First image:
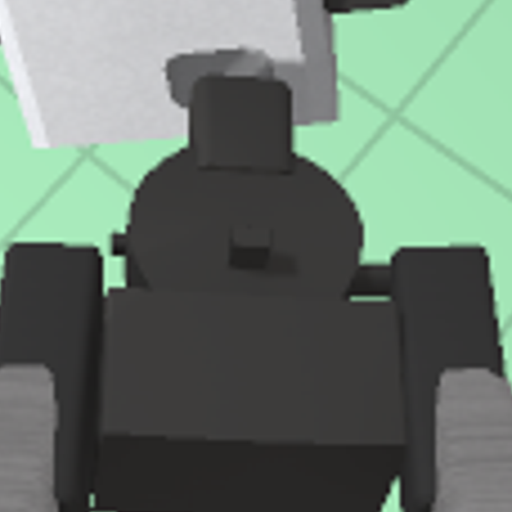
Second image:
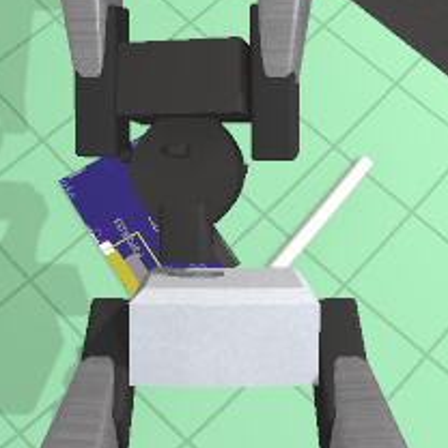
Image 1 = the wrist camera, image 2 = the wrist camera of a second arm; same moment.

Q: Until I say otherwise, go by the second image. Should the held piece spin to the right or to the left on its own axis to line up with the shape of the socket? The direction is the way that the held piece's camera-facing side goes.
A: Right
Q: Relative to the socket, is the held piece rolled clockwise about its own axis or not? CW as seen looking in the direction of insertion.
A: Yes
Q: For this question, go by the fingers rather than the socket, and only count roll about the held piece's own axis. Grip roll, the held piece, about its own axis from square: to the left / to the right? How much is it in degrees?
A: 7° left
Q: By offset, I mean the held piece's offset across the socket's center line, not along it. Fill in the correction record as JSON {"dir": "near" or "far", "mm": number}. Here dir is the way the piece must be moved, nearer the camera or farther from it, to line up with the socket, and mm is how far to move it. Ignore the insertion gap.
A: {"dir": "near", "mm": 0.9}
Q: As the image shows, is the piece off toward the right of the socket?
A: No
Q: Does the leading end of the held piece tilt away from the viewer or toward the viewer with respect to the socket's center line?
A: Toward
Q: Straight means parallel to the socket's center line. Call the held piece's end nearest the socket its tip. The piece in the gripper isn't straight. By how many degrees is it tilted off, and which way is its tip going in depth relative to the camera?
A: 7°, tip toward the camera
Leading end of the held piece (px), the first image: (239, 98)
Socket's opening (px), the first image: (220, 79)
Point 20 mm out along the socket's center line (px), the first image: (218, 243)
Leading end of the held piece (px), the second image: (186, 262)
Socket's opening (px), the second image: (195, 273)
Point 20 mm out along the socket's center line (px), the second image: (195, 162)
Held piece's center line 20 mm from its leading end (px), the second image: (187, 152)
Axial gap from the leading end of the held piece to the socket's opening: 1.9 mm
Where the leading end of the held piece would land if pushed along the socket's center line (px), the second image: (186, 273)
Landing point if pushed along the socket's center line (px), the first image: (239, 83)
